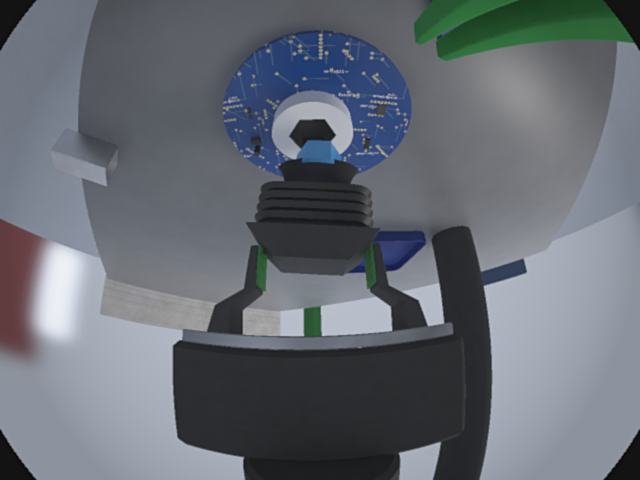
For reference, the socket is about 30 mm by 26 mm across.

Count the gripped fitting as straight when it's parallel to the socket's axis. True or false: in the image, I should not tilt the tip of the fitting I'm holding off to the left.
False

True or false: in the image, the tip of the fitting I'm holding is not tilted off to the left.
True

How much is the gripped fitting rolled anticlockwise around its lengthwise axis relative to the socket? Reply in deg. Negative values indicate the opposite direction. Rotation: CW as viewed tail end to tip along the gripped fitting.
0

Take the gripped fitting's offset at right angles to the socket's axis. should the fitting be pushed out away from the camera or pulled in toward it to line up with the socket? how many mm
pulled in toward the camera, 6.3 mm

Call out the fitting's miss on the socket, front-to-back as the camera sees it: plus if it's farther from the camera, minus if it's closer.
+6.3 mm
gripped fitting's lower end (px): (319, 154)
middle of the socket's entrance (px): (312, 135)
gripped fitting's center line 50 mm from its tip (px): (314, 221)
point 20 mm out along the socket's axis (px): (312, 156)
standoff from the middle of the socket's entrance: 11.7 mm
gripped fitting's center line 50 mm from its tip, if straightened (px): (321, 221)
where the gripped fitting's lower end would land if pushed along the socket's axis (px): (318, 142)
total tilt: 4°
